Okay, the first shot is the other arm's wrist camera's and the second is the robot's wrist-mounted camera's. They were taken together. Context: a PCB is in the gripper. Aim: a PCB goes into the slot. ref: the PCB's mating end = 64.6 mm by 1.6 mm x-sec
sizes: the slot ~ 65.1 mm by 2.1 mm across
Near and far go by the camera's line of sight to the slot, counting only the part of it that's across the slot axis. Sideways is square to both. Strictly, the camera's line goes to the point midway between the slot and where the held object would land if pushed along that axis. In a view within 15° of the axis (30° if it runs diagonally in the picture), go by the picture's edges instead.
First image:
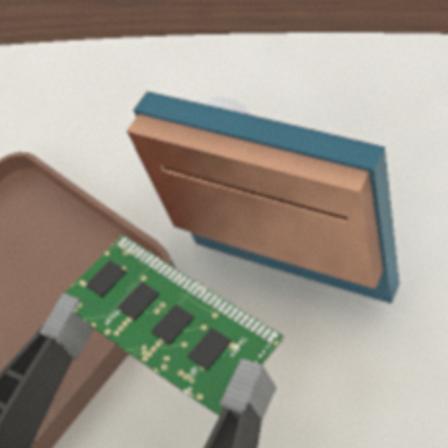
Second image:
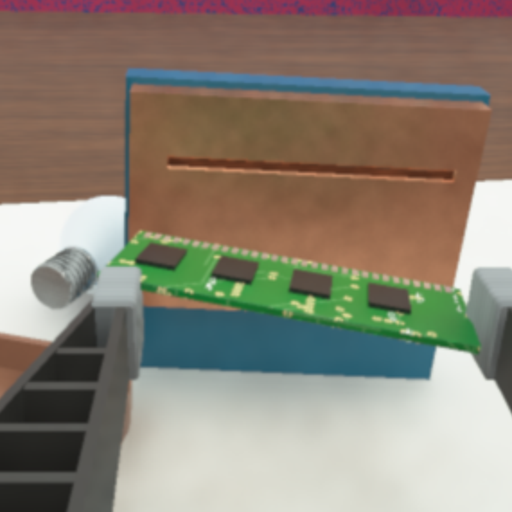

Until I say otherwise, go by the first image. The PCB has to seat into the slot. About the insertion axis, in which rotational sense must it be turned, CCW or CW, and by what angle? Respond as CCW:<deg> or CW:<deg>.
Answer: CCW:4
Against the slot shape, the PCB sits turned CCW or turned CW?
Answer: CW
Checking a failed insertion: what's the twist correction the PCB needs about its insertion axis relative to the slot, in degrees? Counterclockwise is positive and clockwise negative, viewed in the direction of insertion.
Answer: 4°
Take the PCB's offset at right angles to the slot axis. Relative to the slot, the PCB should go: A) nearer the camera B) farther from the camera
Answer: A
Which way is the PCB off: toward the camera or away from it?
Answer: Away from the camera, 11.4 mm.
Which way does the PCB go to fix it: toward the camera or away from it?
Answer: Toward the camera, 11.4 mm.
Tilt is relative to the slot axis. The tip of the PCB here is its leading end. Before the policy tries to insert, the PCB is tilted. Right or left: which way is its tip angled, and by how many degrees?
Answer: Right, 13 degrees
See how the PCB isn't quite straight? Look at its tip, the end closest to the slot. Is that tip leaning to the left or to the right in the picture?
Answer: Right
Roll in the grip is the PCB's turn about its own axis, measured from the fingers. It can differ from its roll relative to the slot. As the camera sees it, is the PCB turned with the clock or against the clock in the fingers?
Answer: with
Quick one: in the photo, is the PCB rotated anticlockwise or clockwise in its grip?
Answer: It's rotated clockwise in its grip.
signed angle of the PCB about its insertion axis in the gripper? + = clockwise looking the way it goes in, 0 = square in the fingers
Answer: +8°
